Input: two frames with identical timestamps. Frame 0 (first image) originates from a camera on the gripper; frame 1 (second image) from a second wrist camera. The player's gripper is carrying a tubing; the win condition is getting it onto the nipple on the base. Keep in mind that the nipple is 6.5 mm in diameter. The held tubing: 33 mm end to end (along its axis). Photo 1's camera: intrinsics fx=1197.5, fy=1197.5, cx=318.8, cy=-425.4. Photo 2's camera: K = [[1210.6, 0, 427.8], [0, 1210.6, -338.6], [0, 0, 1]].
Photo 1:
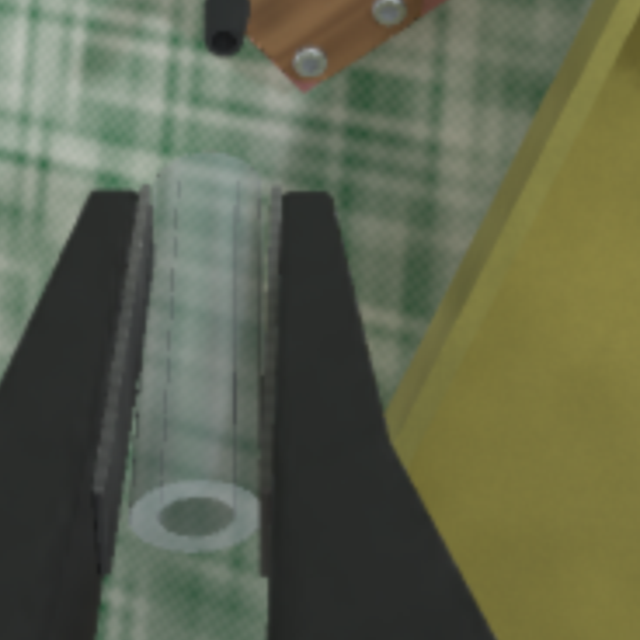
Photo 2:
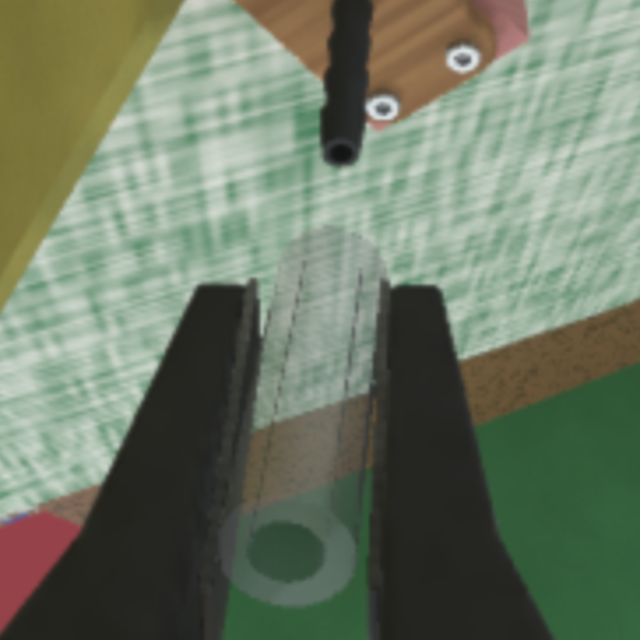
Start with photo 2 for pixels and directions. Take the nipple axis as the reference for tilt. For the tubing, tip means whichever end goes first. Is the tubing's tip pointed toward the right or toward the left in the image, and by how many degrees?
Toward the right, 4°

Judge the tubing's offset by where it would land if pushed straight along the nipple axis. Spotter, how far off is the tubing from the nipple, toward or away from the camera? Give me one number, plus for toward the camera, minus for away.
+3.3 mm

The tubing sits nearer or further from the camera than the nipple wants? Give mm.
Nearer, 3.3 mm.

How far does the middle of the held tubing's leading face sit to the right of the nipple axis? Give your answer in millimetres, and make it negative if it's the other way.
0.2

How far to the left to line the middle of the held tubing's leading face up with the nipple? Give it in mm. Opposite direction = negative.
0.2

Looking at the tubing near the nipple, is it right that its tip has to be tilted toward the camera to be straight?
Yes
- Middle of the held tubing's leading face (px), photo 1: (207, 185)
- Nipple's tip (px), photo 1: (223, 41)
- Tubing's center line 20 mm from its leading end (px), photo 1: (201, 365)
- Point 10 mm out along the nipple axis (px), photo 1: (217, 96)
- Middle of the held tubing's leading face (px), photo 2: (332, 271)
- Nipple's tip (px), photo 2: (340, 153)
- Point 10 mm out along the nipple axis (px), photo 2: (335, 216)
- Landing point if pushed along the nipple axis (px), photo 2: (343, 134)
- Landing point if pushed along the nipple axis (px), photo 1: (220, 62)
